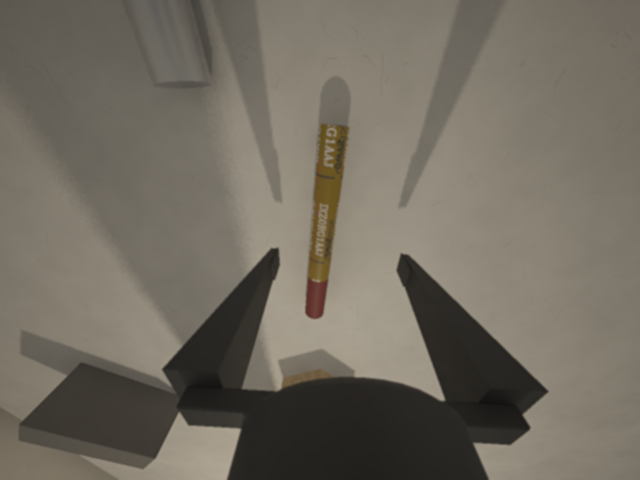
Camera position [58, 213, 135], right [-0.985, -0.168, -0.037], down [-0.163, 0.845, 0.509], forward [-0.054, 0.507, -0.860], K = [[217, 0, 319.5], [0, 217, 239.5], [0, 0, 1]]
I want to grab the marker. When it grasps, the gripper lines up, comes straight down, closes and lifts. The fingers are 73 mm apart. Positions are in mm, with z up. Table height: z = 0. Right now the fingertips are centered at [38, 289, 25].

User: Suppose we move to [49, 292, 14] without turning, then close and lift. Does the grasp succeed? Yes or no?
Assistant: No

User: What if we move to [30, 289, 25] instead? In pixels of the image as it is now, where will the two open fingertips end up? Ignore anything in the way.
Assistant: [292, 258] and [410, 263]

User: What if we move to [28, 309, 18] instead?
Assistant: [293, 275] and [398, 280]
